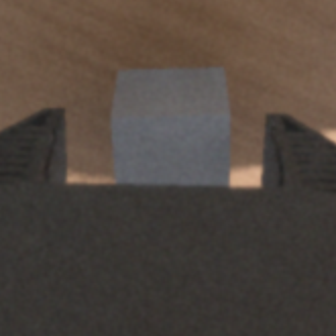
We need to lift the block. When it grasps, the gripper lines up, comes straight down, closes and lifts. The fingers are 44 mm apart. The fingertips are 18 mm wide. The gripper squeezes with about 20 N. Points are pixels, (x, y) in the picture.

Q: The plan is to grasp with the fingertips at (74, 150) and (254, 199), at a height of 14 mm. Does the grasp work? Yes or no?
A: Yes
